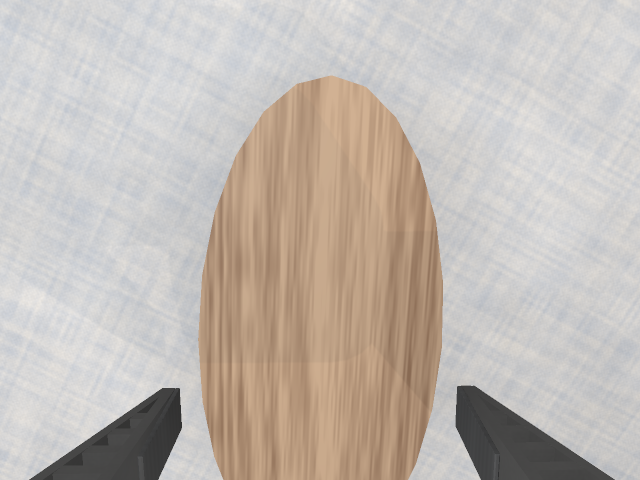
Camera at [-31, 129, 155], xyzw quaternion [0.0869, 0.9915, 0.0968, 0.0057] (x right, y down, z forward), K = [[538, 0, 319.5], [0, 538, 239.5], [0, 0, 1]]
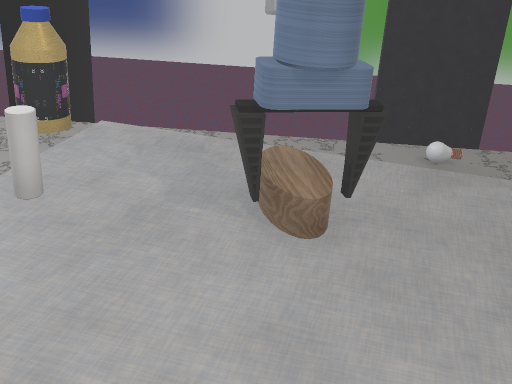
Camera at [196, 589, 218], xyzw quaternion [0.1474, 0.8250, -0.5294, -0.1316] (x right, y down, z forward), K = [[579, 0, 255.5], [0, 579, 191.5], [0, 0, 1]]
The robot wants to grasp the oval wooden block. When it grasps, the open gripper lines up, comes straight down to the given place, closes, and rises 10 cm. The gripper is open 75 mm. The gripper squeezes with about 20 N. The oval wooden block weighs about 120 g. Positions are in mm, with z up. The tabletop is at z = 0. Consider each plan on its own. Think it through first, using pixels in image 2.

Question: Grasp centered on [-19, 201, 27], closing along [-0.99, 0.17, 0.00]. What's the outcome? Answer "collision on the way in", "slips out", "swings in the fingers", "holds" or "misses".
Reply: Open fingertips: [258, 190] and [344, 187]
Their height above the table: 27 mm
Way in: clear.
The fingers overlap it by 8 mm from their tips.
Width at the pads: 54 mm
Once gripped, the pads press on it about 10° from head-on.
Weight: about 120 g
Center of mass: [293, 188], 24 mm horizontally from the middle of where it's gripped
The pads can hold that.
Answer: holds

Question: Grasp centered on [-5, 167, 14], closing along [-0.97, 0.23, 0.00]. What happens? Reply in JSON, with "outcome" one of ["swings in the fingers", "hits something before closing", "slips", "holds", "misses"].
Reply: Open fingertips: [226, 190] and [310, 189]
Their height above the table: 14 mm
Way in: a finger hits the oval wooden block at [312, 165].
Answer: {"outcome": "hits something before closing"}

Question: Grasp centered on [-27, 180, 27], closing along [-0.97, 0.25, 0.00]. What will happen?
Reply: Open fingertips: [256, 179] and [341, 179]
Their height above the table: 27 mm
Way in: clear.
The fingers overlap it by 8 mm from their tips.
Width at the pads: 57 mm
Once gripped, the pads press on it head-on.
Weight: about 120 g
Center of mass: [293, 188], 3 mm horizontally from the middle of where it's gripped
The pads can hold that.
Answer: It's held firmly, and lifts cleanly.

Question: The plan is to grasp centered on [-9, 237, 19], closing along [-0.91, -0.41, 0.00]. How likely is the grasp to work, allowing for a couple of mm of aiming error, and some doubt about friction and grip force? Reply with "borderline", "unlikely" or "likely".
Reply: Open fingertips: [278, 233] and [338, 205]
Their height above the table: 19 mm
Way in: clear.
The fingers overlap it by 16 mm from their tips.
They only catch its edge, so the first finger pushes it aside.
Answer: unlikely

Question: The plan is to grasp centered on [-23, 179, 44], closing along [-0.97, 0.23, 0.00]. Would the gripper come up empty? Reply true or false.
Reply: Open fingertips: [253, 160] and [338, 160]
Their height above the table: 44 mm
Way in: clear.
Between the pads: nothing. They close 9 mm short of it.
Answer: true

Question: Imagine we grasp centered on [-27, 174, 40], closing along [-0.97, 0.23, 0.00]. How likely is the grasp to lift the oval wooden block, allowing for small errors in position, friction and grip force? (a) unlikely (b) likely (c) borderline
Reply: Open fingertips: [254, 162] and [338, 162]
Their height above the table: 40 mm
Way in: clear.
Between the pads: nothing. They close 5 mm short of it.
Answer: a
